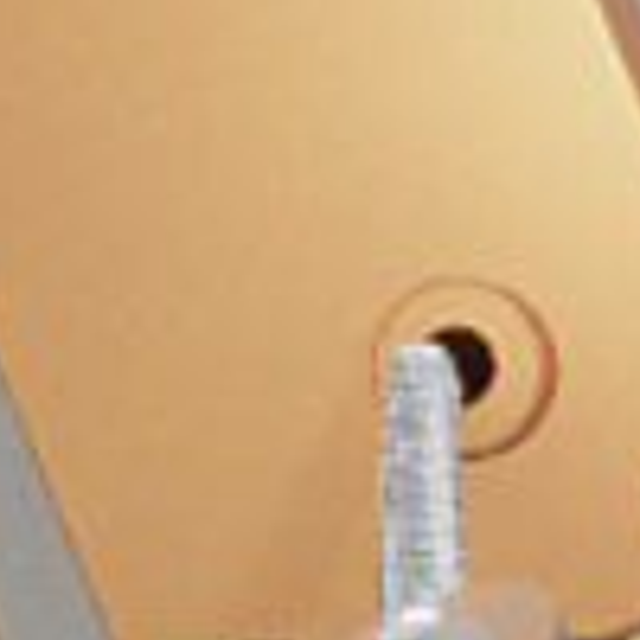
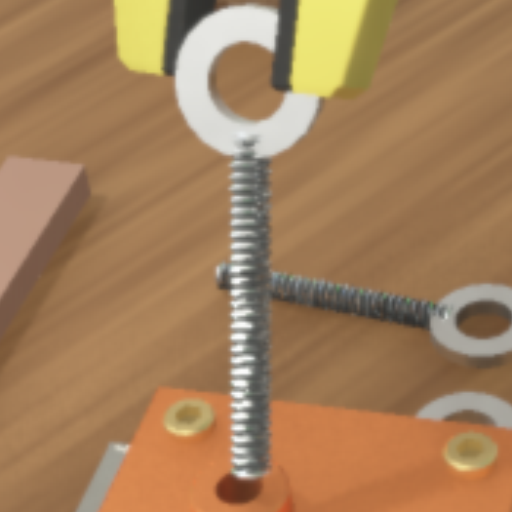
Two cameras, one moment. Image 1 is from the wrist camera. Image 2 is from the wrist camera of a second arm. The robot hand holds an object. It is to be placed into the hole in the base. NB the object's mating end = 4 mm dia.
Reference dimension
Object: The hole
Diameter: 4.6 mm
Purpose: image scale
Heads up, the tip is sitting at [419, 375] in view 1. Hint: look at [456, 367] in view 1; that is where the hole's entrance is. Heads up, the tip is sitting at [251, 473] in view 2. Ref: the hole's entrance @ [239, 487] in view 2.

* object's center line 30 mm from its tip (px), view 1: [420, 621]
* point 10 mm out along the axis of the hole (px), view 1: [414, 357]
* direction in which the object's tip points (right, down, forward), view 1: [-0.04, -0.45, 0.89]
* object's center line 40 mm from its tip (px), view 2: [251, 55]
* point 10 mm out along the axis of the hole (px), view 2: [225, 412]
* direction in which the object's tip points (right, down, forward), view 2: [-0.01, 0.98, 0.22]
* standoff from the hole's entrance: 2 mm
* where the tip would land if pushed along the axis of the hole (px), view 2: [254, 490]
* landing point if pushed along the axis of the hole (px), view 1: [429, 377]
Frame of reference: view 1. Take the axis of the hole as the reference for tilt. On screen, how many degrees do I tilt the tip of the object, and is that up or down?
24°, down
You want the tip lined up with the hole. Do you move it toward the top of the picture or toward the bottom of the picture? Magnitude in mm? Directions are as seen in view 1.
up, 1 mm
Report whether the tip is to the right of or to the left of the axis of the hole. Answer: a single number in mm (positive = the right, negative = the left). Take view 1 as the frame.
-1
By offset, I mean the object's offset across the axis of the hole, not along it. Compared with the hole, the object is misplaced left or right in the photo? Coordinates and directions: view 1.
Left
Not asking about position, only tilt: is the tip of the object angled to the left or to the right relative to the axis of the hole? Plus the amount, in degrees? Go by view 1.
left, 12°
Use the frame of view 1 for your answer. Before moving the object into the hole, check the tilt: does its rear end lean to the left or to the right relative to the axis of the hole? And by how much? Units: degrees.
right, 12°
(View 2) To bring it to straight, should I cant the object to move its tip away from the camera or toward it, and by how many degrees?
Tip away from the camera, 26°
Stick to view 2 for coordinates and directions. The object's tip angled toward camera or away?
toward
